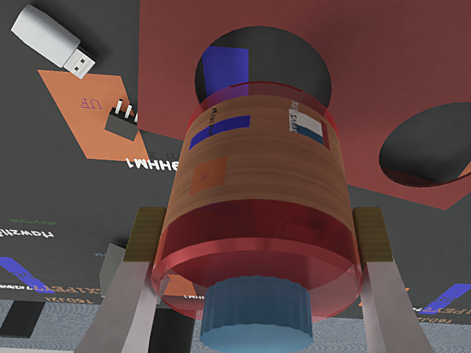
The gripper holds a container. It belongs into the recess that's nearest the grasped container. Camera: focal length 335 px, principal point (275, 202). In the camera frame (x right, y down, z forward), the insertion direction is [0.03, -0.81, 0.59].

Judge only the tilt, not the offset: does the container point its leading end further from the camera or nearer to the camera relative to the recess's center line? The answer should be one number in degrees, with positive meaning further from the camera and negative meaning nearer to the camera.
1

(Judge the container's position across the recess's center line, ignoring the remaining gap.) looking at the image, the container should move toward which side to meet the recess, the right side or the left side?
the left side

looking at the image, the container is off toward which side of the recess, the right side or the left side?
the right side

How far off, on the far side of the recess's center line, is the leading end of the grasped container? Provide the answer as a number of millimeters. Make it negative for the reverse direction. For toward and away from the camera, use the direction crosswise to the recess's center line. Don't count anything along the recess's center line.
2

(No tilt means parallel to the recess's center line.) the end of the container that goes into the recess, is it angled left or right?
left

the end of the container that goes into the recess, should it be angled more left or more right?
right

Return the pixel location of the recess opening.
(263, 94)

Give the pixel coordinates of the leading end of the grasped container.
(263, 144)

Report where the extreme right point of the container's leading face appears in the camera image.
(331, 149)

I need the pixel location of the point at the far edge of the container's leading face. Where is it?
(259, 189)

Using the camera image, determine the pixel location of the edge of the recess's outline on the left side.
(194, 87)

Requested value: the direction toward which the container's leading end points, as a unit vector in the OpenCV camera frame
[0.00, -0.79, 0.61]

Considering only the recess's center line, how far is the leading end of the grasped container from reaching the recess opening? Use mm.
30 mm

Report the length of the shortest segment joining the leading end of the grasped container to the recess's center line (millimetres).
2
